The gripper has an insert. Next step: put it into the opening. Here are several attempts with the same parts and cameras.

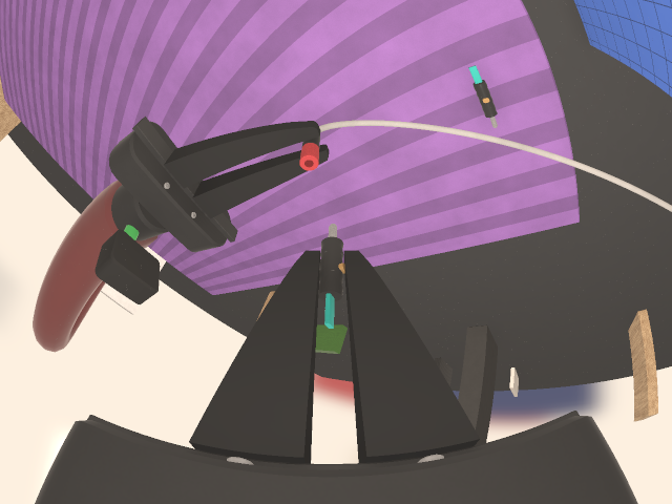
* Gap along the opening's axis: 23.8 mm

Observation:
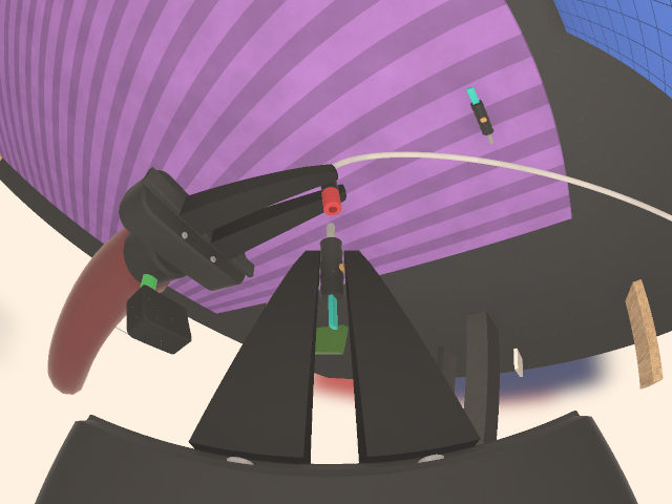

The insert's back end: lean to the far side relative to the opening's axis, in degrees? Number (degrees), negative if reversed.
2
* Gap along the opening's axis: 10.2 mm

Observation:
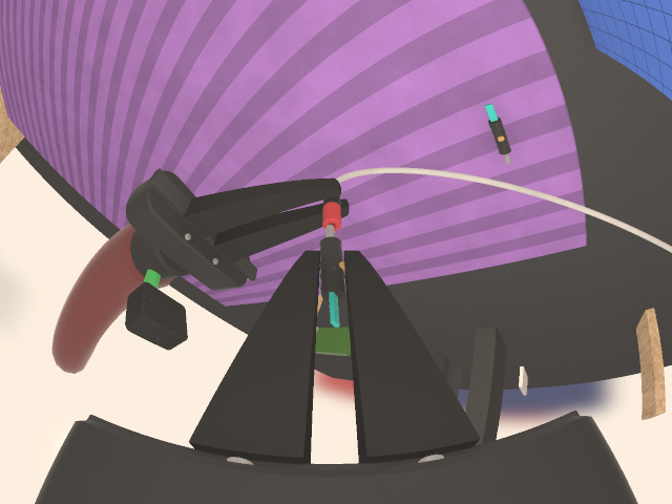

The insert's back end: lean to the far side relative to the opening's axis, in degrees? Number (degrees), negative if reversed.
-3
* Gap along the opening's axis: 1.3 mm

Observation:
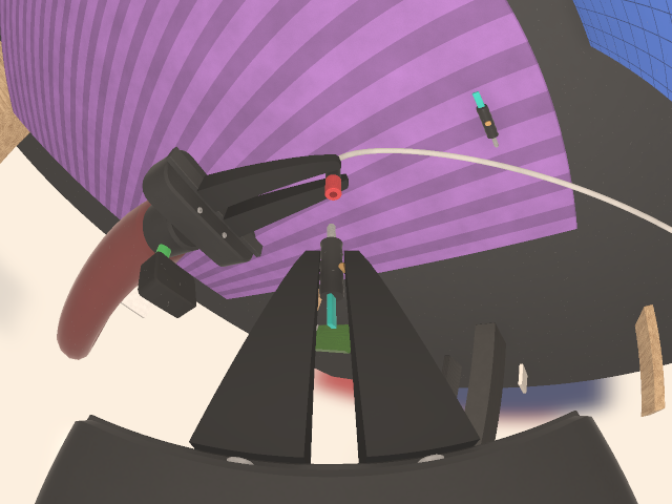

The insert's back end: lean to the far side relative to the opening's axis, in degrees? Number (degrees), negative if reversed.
0
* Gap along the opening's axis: 29.5 mm

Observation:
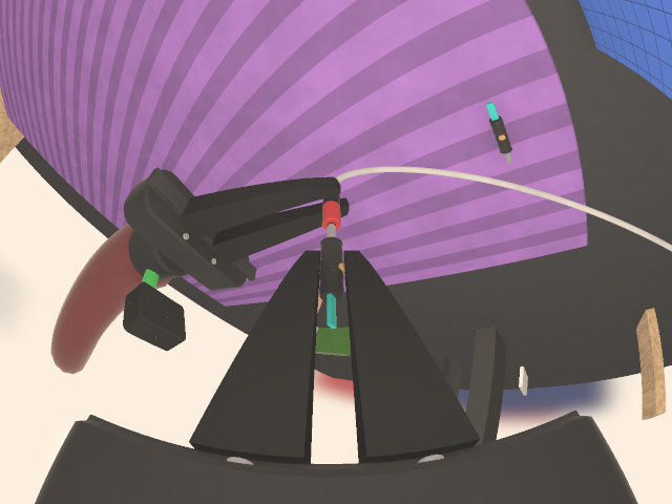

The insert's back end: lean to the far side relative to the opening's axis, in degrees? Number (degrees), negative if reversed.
0
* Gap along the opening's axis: 0.2 mm

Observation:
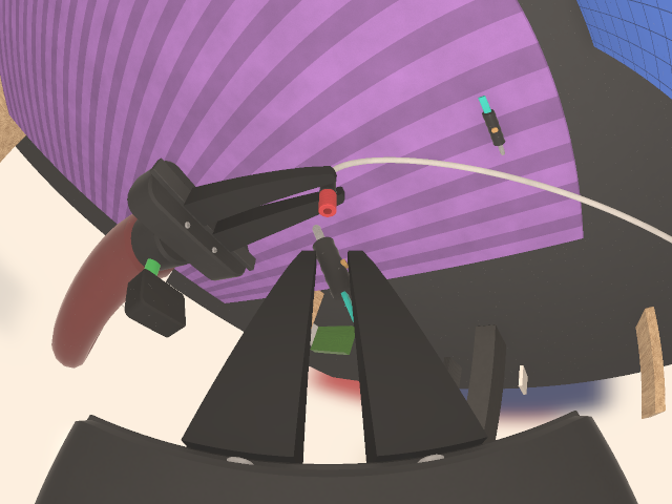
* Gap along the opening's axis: 12.1 mm

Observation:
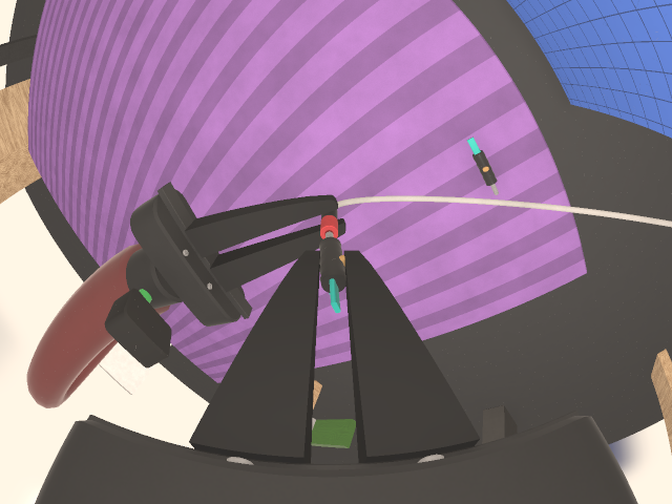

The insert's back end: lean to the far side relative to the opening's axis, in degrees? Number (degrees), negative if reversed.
0
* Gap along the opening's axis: 0.2 mm

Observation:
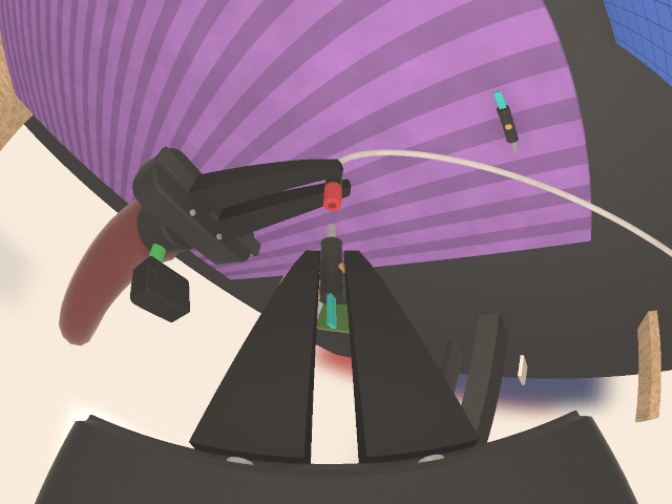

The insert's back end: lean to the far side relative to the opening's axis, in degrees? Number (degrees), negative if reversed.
-5
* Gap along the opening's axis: 12.5 mm
